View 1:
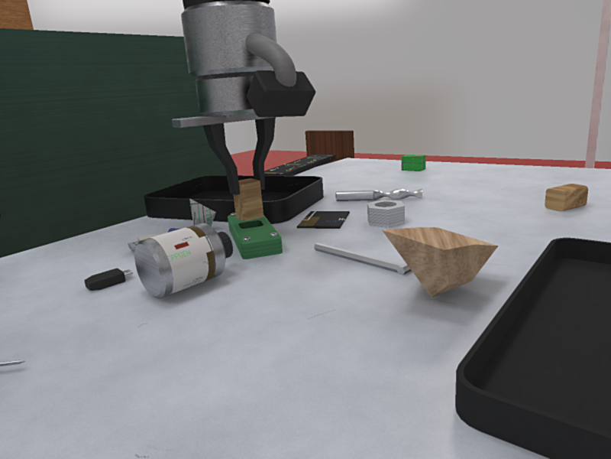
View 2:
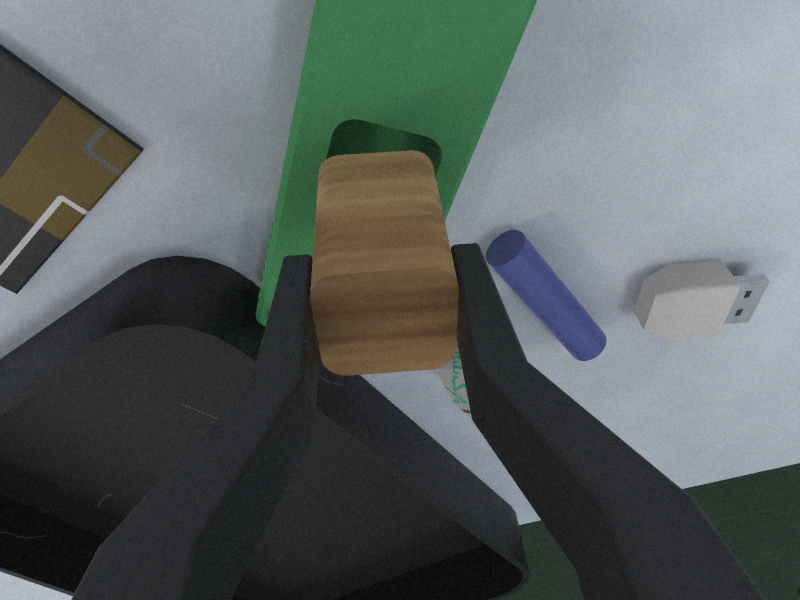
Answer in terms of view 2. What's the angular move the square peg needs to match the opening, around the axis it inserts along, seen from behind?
19 degrees clockwise

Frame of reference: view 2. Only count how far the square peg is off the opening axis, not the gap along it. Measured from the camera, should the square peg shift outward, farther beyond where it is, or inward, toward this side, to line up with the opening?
Inward
